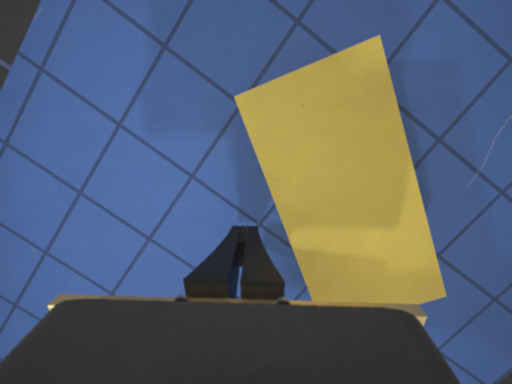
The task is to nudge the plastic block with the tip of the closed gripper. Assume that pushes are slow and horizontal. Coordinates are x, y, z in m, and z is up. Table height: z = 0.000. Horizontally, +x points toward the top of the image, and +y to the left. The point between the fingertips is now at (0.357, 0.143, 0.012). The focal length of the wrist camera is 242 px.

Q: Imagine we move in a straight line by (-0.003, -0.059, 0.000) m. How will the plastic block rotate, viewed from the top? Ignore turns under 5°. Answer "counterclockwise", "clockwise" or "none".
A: counterclockwise
